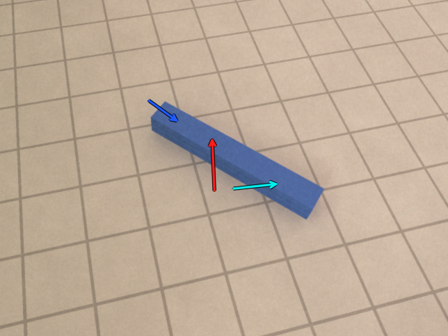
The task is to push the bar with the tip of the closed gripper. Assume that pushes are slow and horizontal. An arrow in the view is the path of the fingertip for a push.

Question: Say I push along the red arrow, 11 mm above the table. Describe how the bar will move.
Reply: It slides, and turns clockwise by about 15° (seen from above).
